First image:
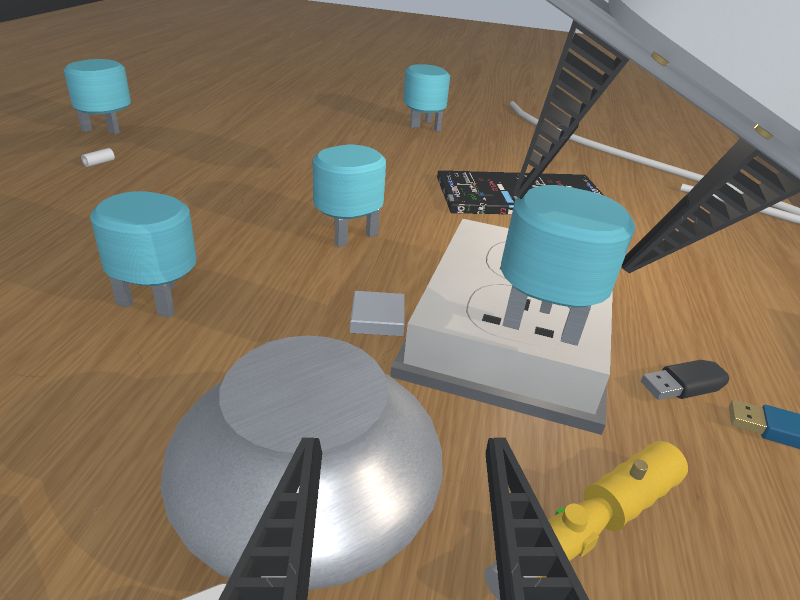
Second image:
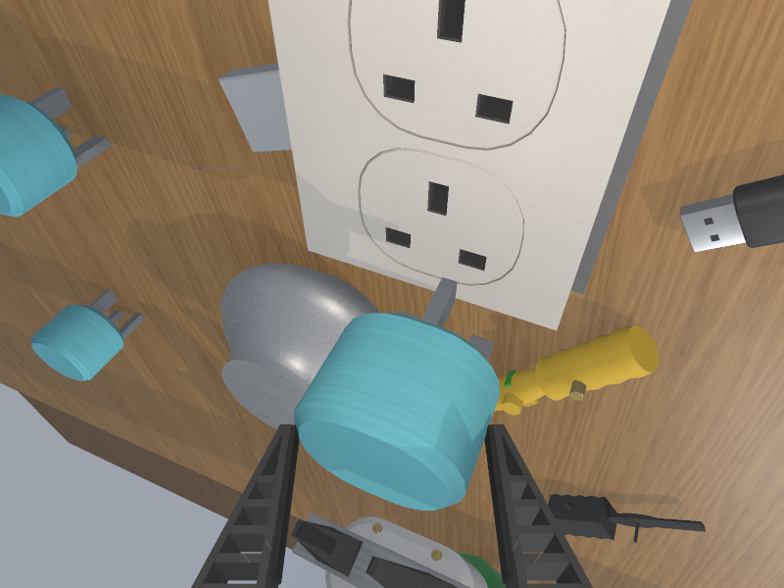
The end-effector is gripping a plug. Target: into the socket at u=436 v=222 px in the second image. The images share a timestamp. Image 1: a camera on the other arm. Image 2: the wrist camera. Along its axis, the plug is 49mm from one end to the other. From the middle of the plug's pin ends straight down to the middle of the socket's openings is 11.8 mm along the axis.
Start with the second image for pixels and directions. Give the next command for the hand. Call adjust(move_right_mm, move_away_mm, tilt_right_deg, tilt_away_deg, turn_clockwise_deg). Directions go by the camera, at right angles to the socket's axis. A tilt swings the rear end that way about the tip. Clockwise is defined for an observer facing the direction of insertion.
adjust(-13.8, -14.2, -2, -1, -1)
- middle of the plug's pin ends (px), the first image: (543, 319)
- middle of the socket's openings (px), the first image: (521, 313)
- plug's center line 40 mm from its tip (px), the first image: (569, 229)
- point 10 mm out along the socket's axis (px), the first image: (525, 293)
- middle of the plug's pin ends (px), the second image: (447, 307)
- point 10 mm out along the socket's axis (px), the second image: (421, 245)
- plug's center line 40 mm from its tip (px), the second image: (387, 432)
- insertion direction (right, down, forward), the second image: [0.42, -0.67, 0.62]
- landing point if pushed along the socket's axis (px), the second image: (462, 278)
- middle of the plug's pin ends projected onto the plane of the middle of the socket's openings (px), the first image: (536, 342)
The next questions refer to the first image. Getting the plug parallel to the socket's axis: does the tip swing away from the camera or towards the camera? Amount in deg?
towards, 1°
